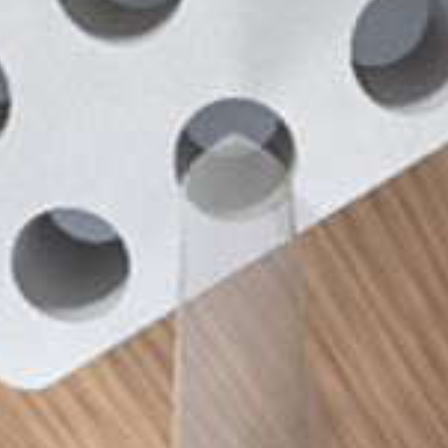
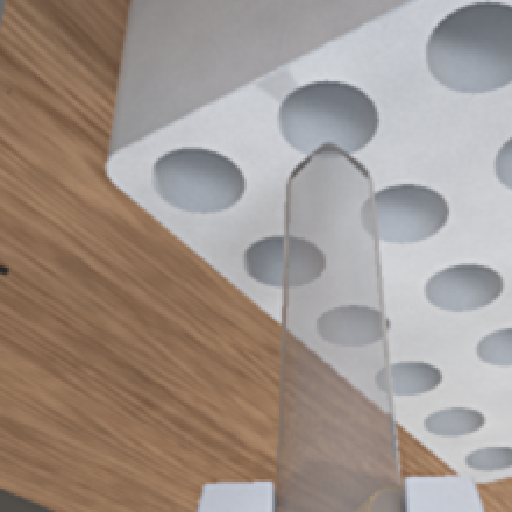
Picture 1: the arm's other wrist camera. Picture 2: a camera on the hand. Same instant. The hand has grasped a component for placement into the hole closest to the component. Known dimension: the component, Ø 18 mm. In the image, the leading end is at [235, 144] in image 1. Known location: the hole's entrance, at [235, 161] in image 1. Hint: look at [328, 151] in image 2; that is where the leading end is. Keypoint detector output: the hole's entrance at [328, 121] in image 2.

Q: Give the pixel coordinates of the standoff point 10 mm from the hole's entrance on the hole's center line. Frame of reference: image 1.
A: [237, 176]
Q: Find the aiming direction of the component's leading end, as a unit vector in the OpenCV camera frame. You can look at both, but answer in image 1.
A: [-0.03, -0.72, 0.70]
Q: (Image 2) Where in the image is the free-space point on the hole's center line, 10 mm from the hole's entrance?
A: [328, 156]
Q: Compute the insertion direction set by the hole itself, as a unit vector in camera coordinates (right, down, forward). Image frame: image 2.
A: [-0.02, -0.88, 0.47]
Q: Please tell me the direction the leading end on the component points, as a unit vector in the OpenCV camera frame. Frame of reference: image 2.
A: [-0.03, -0.72, 0.70]
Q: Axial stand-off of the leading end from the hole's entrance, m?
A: 0.0048 m
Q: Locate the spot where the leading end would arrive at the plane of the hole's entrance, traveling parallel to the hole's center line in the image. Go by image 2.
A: [328, 135]
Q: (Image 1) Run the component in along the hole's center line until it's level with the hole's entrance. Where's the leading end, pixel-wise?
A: [234, 138]
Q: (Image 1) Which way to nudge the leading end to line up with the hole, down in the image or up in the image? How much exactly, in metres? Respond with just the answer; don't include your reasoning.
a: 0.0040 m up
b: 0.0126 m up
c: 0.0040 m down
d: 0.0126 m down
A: c
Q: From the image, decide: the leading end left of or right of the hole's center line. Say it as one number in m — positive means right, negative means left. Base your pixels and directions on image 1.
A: -0.0001
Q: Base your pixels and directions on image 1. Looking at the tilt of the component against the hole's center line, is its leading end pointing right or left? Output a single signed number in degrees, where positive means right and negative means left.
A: +0.5
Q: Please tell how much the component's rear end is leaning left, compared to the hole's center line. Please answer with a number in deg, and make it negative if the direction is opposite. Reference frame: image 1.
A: +0.5
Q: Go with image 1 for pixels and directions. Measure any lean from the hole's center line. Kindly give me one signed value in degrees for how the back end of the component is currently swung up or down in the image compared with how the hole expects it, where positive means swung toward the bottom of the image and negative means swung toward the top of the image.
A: +16.3°
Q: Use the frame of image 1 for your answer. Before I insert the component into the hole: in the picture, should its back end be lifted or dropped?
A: Lifted
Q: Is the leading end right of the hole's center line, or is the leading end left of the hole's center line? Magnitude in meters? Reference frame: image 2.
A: right, 0.0001 m
